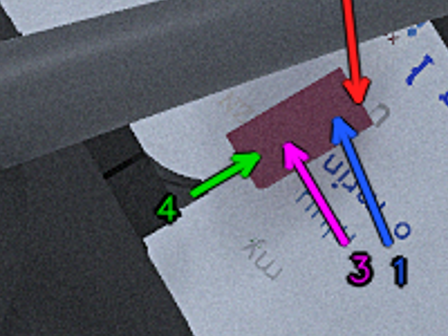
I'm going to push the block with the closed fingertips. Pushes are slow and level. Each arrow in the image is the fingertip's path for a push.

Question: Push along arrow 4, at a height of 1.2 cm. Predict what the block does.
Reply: It slides along with almost no turn.
